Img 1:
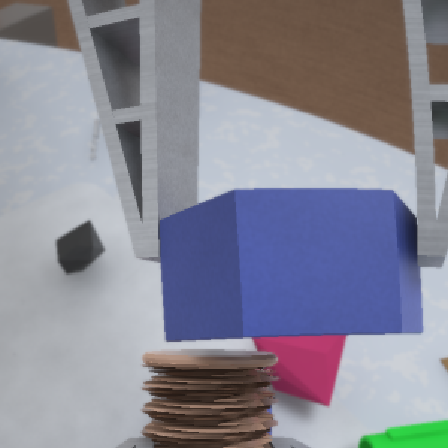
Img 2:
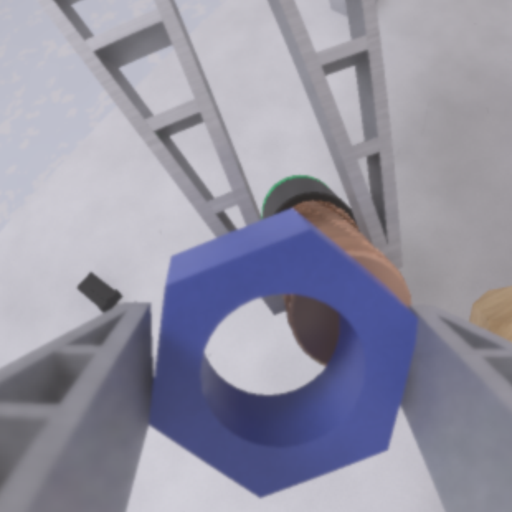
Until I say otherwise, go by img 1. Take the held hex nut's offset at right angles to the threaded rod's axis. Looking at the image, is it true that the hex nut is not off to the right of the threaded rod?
No
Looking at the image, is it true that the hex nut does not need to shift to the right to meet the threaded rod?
Yes
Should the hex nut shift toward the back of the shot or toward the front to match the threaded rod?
Toward the back
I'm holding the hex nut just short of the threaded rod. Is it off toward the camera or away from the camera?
It's off toward the camera.
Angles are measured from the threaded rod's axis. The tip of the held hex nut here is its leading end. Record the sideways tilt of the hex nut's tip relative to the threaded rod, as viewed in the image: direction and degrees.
Right, 4°
